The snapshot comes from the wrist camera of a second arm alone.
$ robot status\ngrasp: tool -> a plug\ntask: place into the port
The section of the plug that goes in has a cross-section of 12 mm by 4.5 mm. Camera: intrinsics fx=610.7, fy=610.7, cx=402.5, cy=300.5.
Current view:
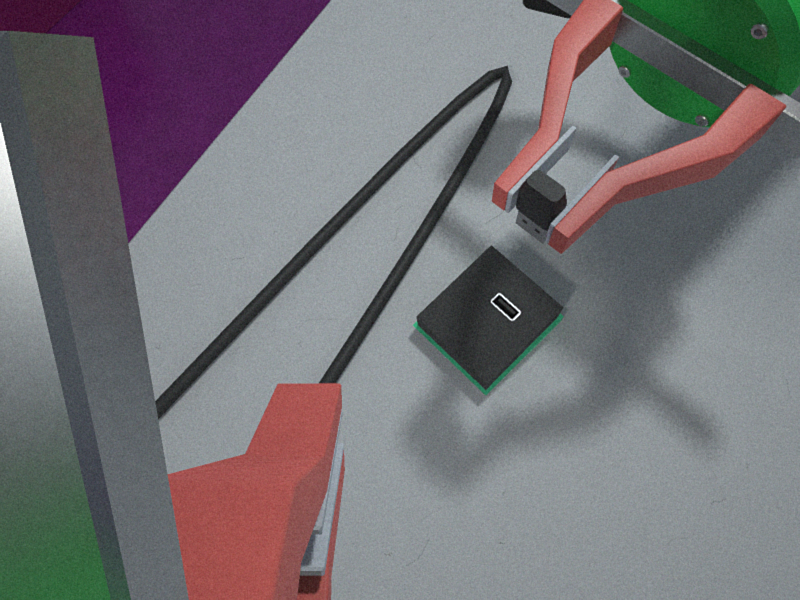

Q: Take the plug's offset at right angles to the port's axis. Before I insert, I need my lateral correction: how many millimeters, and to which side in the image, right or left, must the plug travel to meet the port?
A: 2 mm, left
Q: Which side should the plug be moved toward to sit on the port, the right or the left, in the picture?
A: left
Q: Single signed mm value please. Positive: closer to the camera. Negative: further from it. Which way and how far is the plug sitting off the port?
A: -4
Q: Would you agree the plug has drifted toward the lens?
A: No
